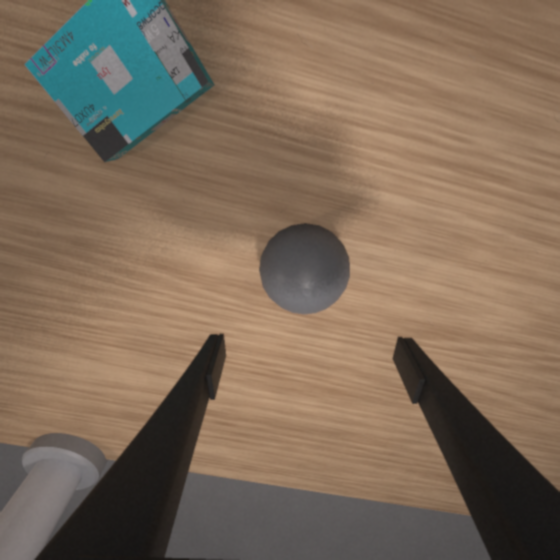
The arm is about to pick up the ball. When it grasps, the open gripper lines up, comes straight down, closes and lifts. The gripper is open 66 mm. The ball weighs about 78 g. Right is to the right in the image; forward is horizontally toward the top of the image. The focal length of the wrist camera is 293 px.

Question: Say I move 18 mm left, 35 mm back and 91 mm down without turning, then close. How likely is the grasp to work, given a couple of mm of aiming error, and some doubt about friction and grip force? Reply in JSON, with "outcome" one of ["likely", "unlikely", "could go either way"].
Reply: {"outcome": "unlikely"}

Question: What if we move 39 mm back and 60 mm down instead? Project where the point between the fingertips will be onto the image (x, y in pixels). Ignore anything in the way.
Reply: (300, 328)

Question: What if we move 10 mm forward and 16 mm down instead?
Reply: (308, 302)

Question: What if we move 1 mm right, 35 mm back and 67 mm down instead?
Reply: (301, 317)

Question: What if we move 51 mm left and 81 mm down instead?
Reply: (221, 258)

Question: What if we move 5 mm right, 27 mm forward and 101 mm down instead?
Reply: (309, 208)

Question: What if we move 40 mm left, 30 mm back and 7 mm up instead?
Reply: (211, 411)

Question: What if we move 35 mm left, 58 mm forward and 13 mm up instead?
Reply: (187, 205)

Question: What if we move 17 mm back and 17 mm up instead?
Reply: (310, 411)
